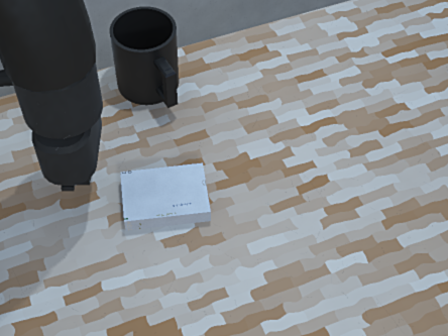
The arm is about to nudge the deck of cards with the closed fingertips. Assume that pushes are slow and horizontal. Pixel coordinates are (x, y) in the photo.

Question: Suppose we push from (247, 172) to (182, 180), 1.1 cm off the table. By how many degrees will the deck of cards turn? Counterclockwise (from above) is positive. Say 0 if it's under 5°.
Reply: 7
